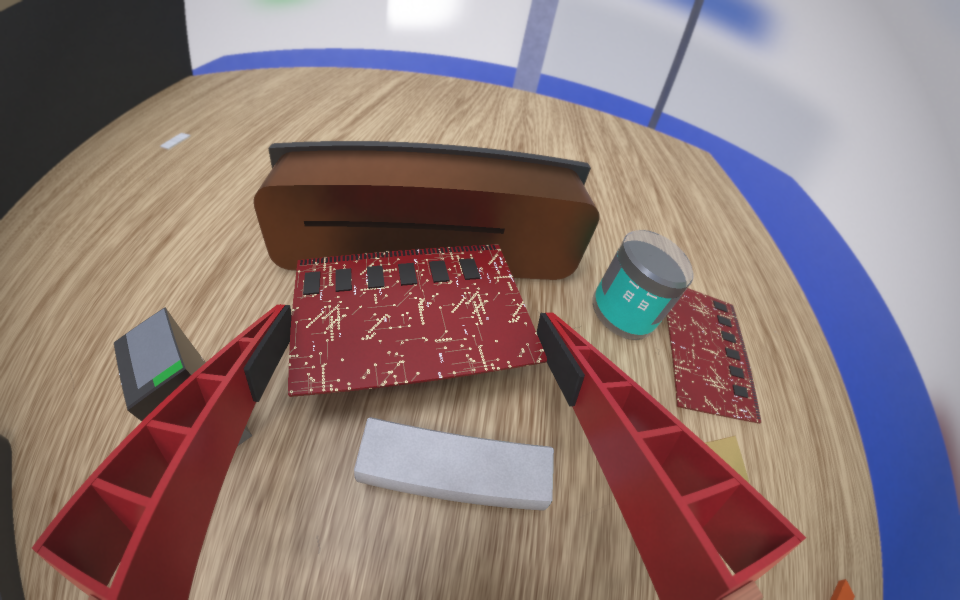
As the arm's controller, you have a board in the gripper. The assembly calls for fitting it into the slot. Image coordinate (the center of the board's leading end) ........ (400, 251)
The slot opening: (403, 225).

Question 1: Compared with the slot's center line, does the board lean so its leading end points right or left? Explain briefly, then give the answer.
Leading end at (400, 251)
50 mm back along its center line: (415, 340)
If it were straight, that would be at (392, 341)
The difference has a component of 21.9 px right
At about 2.64 px/mm, that's 21.9 / 2.64 = 8.3 mm
Its rear end leans asin(8.3 / 50) = 10° that way, so its leading end points left
Answer: Left
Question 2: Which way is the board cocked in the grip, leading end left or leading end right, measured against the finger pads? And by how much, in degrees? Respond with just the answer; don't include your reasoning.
Left, 10°
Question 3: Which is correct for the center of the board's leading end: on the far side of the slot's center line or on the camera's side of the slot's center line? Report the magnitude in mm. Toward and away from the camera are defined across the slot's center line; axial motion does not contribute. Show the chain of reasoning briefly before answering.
Leading end at (400, 251), slot at (403, 225)
Gap along the axis ≈ 11.1 mm
Pushed straight in, it lands at (401, 236)
Its miss has a component of 10.9 px away from the camera
Scale that way ≈ 1.6 px/mm
Offset = 10.9 / 1.6 = 6.8 mm
Answer: Far side, 6.8 mm
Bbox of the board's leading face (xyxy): [302, 244, 493, 261]
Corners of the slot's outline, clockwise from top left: (305, 220), (503, 228), (501, 233), (306, 226)
